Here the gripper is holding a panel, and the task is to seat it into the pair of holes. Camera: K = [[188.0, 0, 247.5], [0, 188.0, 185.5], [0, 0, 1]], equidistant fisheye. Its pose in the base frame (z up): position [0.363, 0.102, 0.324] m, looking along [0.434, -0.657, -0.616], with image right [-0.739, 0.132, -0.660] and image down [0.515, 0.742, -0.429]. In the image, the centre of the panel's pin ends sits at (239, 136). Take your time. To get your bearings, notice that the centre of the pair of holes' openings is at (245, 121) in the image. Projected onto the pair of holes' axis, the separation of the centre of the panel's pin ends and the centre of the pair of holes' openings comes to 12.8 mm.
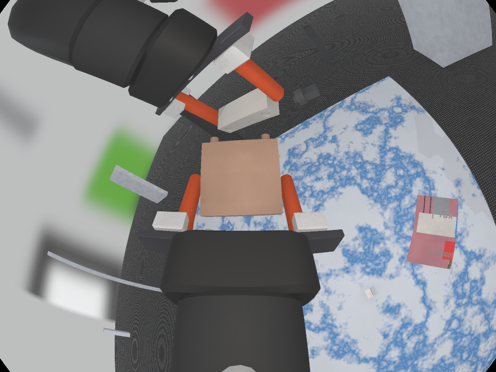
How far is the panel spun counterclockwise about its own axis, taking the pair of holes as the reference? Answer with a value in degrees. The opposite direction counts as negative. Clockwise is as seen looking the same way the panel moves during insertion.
-41
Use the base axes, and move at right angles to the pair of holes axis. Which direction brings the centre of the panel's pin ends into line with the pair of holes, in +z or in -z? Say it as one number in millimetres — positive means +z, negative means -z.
-1.3
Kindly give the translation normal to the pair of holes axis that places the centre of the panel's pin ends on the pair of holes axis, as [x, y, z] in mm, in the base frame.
[-6.1, 2.9, -1.3]
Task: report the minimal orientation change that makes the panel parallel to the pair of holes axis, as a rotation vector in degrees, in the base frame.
[-4, 0, -5]
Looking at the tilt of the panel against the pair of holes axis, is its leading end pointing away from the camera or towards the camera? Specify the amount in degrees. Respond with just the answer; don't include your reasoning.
Away, 7°
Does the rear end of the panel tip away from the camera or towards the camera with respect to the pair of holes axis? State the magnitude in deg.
Towards, 7°
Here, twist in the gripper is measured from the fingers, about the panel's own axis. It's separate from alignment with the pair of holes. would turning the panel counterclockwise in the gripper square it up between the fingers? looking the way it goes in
no
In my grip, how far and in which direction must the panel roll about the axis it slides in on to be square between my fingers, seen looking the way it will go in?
5° clockwise
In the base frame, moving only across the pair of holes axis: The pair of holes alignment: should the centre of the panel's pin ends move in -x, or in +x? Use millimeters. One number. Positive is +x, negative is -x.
-6.1
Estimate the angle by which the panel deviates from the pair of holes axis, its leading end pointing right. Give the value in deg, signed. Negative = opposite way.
-1
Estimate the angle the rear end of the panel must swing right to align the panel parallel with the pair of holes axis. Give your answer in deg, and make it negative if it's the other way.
-1
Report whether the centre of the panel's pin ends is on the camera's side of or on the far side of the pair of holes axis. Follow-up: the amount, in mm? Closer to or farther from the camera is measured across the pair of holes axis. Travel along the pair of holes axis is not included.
Unclear from this view: probably between 1.0 mm to the camera's side and 9.0 mm to the far side. A closer look or another angle would help.
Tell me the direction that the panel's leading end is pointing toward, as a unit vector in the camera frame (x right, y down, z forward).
[-0.03, -0.98, 0.20]
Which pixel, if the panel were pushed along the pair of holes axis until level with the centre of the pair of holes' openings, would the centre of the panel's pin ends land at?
(239, 123)
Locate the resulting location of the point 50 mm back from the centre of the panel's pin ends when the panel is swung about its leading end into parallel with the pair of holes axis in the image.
(239, 191)
